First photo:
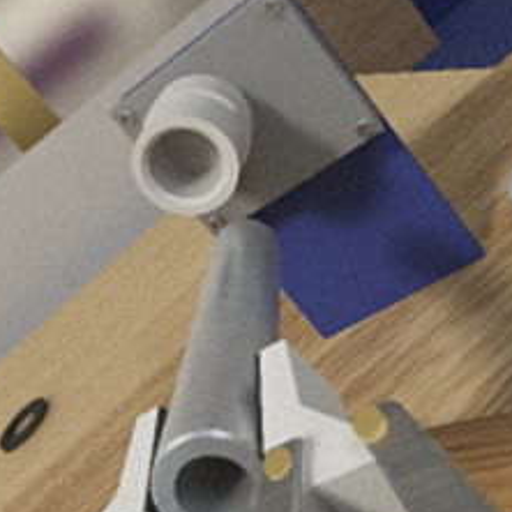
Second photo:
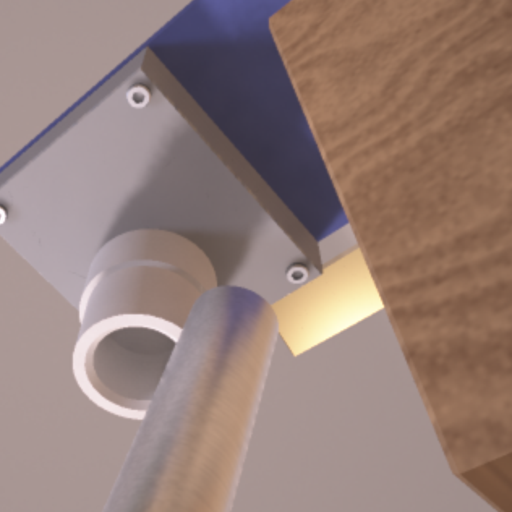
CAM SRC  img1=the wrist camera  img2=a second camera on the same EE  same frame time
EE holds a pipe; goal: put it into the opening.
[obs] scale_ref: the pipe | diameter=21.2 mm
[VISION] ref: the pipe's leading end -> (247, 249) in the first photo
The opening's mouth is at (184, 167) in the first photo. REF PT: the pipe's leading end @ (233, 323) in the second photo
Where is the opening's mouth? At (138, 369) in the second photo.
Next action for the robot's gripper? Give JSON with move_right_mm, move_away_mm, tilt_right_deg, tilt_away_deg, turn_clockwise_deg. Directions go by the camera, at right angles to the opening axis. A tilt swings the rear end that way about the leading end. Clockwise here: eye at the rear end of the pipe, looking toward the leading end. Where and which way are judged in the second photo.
{"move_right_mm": -22.8, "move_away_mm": 23.9, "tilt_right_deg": 11, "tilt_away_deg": 1, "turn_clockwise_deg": 0}

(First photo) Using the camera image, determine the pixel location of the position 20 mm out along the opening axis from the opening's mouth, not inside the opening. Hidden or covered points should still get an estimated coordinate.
(173, 193)

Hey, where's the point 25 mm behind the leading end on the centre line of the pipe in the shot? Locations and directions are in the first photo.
(243, 280)

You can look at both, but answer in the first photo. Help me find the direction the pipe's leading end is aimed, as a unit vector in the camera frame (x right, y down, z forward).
[0.13, -0.18, 0.97]

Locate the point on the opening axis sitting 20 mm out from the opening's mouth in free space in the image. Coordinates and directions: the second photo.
(130, 419)

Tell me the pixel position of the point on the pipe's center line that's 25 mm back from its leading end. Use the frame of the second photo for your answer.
(211, 386)

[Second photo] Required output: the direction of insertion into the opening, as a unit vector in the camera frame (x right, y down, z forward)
[0.17, -0.53, 0.83]

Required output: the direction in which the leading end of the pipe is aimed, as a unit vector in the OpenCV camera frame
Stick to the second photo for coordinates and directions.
[0.35, -0.50, 0.79]

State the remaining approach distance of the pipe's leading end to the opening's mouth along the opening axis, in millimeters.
8.5 mm

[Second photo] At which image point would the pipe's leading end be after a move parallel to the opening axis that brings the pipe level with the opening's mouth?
(233, 303)

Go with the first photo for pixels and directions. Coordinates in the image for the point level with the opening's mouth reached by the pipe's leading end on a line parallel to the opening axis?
(249, 236)

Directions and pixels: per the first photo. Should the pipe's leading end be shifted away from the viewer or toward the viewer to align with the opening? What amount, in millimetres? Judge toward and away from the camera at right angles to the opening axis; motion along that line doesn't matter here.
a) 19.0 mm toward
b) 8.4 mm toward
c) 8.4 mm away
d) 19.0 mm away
a
